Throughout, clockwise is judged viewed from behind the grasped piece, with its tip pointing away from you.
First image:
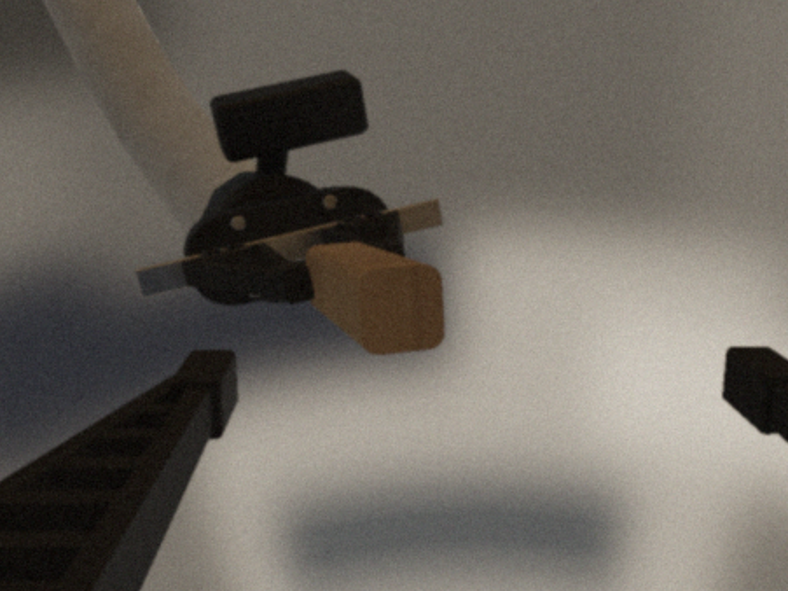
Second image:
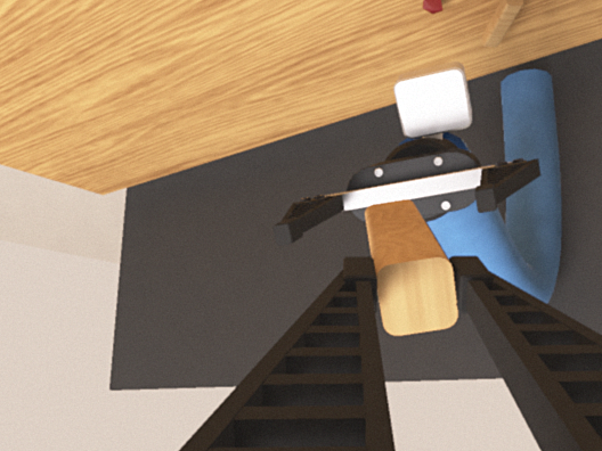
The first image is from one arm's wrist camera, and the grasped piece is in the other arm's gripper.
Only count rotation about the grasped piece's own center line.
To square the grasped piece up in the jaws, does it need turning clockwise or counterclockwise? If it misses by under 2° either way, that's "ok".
clockwise
